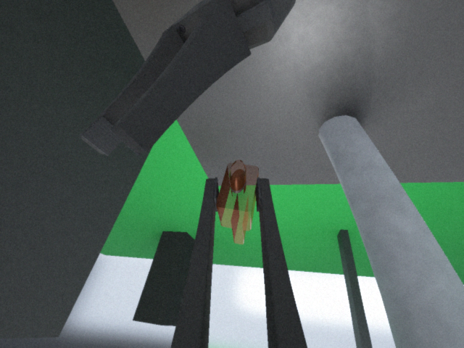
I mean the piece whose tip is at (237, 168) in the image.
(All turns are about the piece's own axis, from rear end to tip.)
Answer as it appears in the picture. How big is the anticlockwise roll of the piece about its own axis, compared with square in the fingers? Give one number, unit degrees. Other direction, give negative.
-12
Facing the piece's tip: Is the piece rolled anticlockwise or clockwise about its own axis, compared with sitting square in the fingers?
Clockwise
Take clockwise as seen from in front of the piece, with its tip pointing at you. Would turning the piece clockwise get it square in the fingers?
No
